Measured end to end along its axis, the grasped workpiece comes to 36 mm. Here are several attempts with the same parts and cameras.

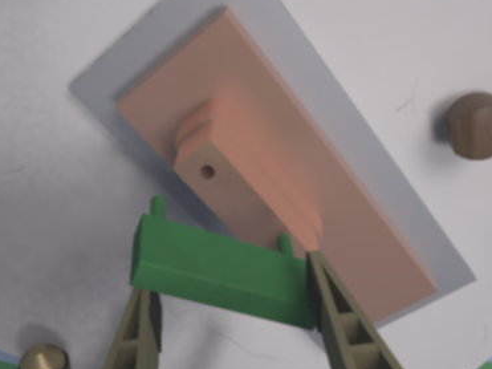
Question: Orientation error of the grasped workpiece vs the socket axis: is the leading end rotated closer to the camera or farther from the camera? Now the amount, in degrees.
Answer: Closer, 2 degrees
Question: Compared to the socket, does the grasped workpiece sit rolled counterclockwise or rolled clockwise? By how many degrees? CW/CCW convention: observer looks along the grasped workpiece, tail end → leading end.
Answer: Counterclockwise, 28 degrees
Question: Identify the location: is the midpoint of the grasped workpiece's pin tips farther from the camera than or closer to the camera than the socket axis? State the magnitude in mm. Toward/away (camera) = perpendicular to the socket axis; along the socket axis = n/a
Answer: Closer, 2.1 mm
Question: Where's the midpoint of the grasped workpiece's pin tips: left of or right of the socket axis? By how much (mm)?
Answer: Left, 8.6 mm

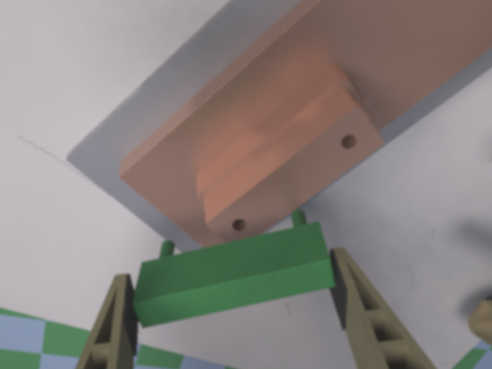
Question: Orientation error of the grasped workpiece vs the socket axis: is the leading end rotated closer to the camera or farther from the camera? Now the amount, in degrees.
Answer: Farther, 9 degrees
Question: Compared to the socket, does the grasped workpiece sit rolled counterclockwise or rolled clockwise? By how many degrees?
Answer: Clockwise, 27 degrees
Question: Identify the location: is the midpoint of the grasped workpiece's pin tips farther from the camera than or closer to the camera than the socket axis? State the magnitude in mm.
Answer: Farther, 10.7 mm
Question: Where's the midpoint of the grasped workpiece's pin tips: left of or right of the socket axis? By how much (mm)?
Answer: Left, 21.0 mm

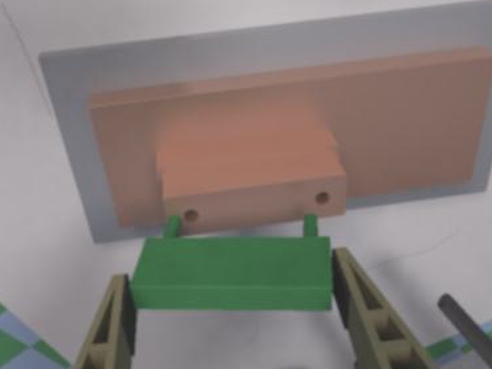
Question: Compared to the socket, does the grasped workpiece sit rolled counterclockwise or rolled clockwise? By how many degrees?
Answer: 0 degrees
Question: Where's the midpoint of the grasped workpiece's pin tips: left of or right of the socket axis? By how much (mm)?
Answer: Left, 5.4 mm

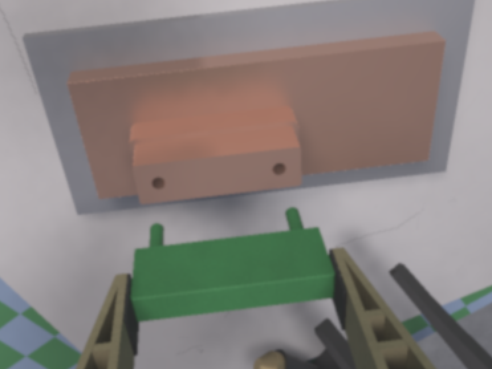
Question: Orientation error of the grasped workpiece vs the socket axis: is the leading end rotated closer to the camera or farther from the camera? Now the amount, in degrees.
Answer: 0 degrees
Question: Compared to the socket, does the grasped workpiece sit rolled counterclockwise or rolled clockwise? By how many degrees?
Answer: 0 degrees
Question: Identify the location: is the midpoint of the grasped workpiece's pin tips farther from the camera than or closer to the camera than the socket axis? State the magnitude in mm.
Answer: 0.0 mm
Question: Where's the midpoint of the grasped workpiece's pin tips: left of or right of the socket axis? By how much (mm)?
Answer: 0.0 mm

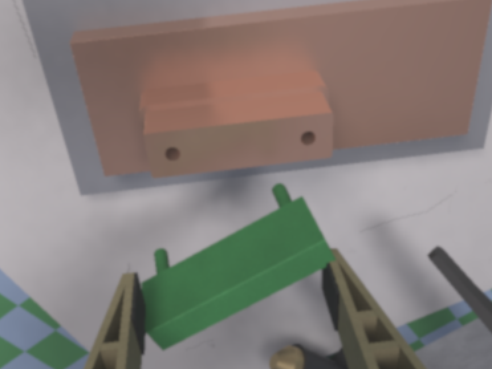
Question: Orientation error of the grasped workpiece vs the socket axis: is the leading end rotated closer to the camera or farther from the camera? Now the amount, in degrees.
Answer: 0 degrees
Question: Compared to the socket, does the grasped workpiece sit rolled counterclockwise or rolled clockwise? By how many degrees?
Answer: Counterclockwise, 23 degrees
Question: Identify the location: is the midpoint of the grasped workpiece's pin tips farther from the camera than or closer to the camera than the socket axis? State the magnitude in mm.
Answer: Farther, 17.7 mm
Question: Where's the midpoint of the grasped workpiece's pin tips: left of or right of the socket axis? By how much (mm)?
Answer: Left, 10.3 mm

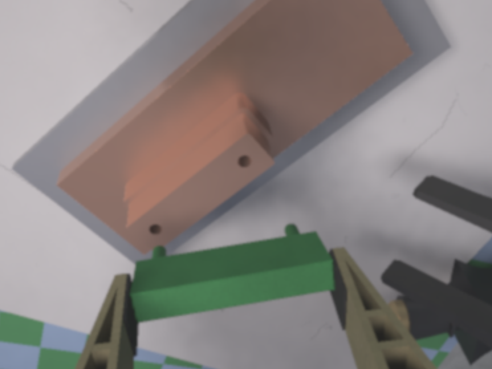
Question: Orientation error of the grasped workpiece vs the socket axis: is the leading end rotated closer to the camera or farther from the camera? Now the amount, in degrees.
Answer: Farther, 15 degrees
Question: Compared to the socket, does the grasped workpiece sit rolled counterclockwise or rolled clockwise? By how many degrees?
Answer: Clockwise, 32 degrees
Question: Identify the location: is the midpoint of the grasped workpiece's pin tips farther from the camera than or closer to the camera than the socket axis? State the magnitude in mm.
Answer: Closer, 0.8 mm
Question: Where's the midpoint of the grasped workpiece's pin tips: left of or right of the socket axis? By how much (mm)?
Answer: Right, 7.5 mm
